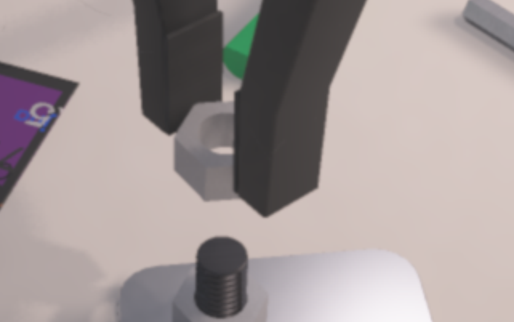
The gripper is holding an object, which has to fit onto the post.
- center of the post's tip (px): (222, 254)
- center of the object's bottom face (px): (225, 167)
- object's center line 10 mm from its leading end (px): (226, 133)
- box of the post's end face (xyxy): [196, 235, 247, 274]
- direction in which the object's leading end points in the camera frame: [-0.02, 0.81, 0.58]
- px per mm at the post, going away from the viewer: 3.4
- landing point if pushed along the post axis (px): (222, 254)
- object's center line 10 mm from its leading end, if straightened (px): (226, 133)
